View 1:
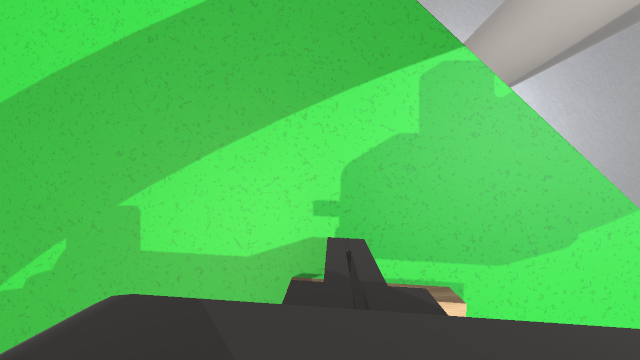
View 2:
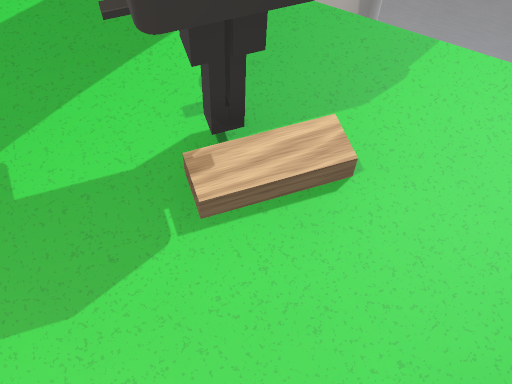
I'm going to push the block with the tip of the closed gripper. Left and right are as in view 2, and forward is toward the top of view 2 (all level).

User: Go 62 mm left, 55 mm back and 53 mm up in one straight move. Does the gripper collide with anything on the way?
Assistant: No
